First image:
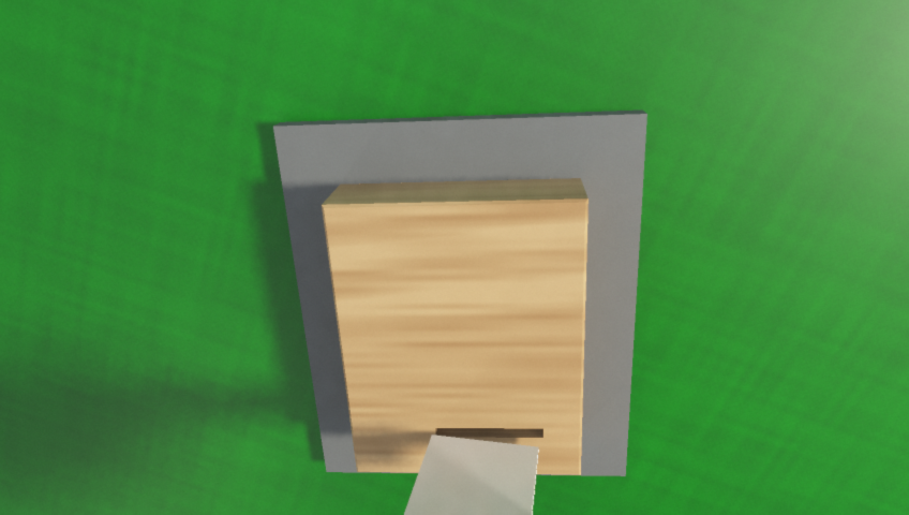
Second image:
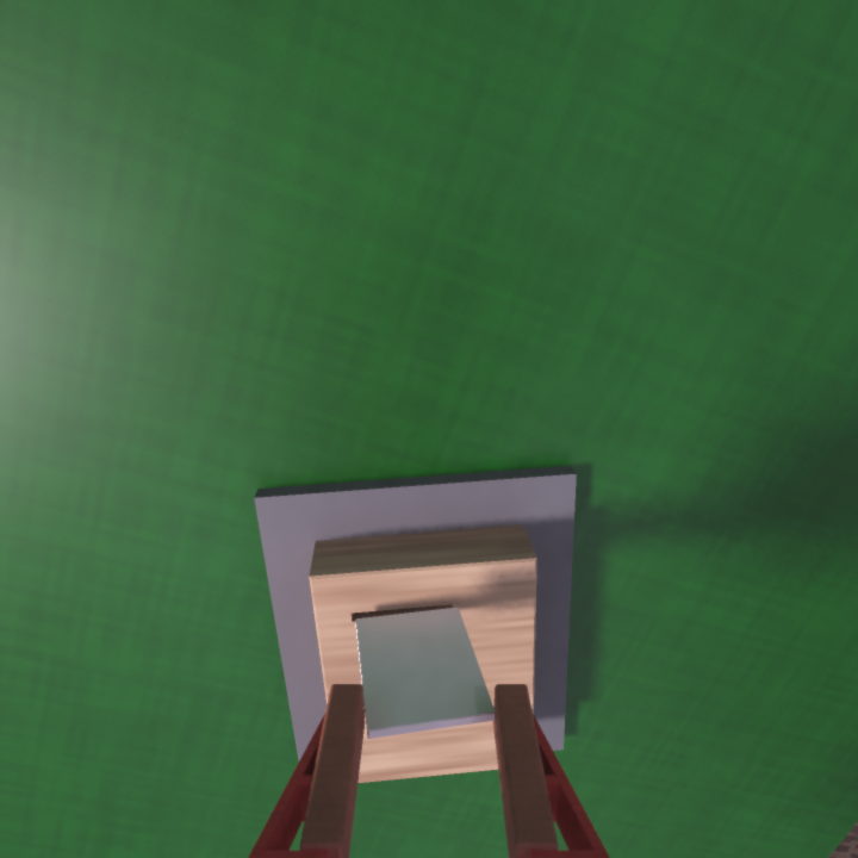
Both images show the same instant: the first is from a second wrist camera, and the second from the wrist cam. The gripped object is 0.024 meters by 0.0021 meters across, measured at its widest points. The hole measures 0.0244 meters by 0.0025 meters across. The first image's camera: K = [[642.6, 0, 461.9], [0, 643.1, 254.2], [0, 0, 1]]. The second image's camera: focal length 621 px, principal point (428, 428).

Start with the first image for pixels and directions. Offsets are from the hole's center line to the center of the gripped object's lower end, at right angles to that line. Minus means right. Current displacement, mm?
0.9 mm
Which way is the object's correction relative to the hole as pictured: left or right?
Right
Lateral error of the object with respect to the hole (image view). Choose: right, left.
Left
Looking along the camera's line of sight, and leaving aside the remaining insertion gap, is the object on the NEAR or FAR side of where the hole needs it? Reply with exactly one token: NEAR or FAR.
FAR
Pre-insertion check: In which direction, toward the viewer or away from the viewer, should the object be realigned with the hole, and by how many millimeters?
Toward the viewer, 1.1 mm
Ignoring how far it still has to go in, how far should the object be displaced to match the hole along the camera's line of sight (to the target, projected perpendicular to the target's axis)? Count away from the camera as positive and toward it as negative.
-1.1 mm
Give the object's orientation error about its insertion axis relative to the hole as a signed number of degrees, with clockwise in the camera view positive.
3°
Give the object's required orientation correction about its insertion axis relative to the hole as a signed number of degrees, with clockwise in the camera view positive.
-3°
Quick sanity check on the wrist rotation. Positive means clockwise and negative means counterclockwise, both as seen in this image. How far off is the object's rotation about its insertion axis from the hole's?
3°
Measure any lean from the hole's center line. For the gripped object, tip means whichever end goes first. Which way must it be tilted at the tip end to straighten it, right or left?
left
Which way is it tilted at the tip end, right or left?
right
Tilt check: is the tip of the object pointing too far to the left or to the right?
right
